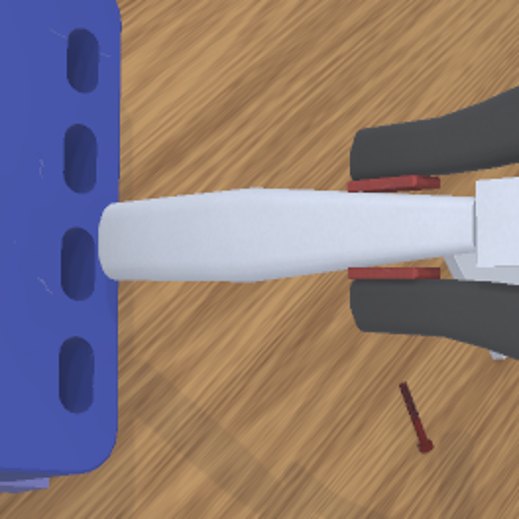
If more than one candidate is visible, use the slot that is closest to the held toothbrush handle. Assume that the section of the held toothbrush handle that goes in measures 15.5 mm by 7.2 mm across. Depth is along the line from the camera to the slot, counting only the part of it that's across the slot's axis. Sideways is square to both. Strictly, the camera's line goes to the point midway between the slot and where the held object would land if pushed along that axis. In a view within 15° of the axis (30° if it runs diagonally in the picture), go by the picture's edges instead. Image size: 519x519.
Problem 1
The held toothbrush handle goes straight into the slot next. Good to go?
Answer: Not yet. Swing the held toothbrush handle's tail end 10.8° up in the image and 5.9° away from the camera, pivoting on its leading end. Roll it 7.4° clockwise, as seen from its tail end. Shift the held toothbrush handle 1.5 mm down in the image and 2.1 mm away from the camera. Then guide it straight in.

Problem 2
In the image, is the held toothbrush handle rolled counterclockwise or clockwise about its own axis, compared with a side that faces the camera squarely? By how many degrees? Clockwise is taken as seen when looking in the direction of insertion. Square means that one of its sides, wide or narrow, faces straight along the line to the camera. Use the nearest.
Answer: Clockwise, 3.3°

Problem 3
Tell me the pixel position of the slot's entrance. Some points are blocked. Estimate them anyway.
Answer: (78, 263)

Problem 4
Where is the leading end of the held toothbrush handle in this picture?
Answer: (107, 241)

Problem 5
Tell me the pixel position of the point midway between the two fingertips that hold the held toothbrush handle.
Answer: (359, 230)

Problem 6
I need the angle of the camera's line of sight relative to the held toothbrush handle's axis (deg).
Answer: 28.5°

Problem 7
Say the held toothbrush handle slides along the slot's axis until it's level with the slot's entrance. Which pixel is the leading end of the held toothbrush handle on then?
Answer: (67, 261)

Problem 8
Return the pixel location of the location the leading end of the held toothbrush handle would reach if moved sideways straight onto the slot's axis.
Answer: (118, 244)

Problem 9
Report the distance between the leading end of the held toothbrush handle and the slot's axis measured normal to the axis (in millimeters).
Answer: 2.5 mm
